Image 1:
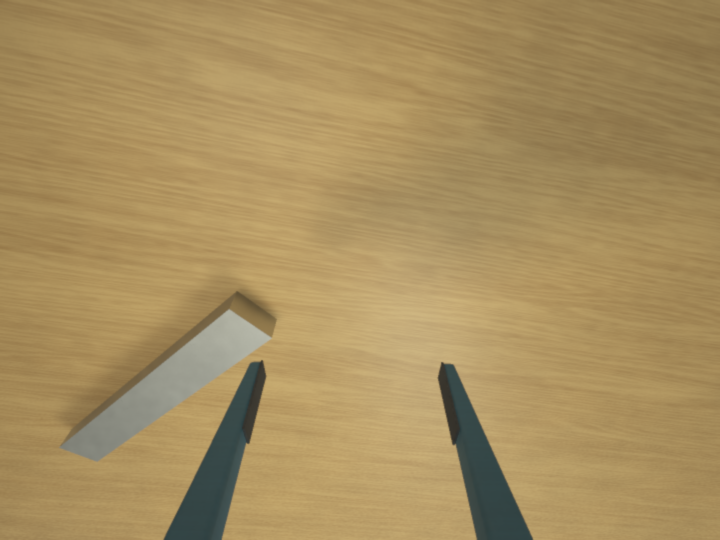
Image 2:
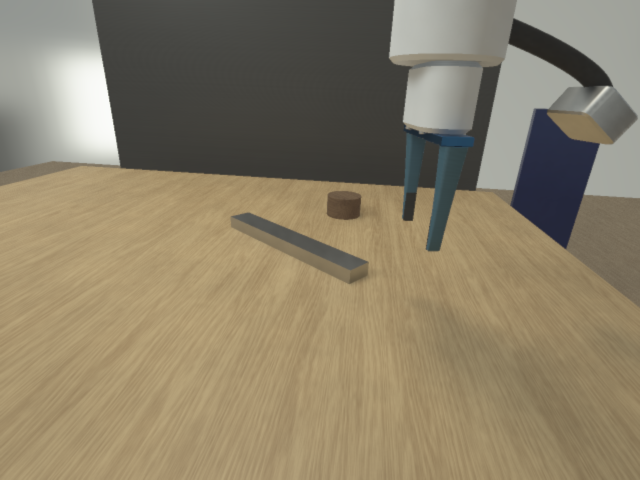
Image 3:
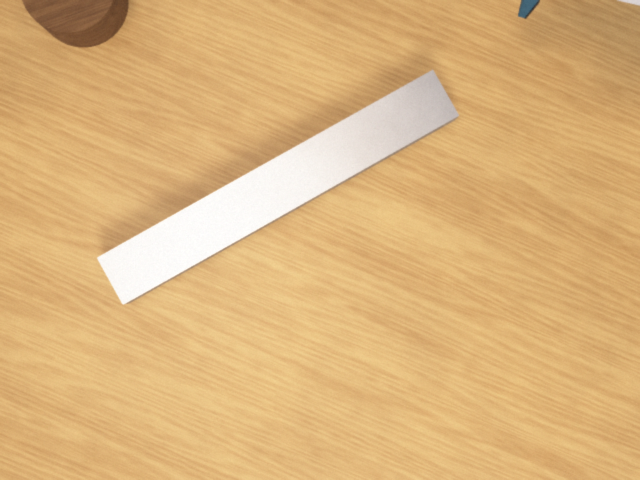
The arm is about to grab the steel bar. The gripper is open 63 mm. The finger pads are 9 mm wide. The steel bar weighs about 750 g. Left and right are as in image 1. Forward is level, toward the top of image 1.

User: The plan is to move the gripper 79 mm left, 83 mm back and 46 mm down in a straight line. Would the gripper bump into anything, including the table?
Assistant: No.
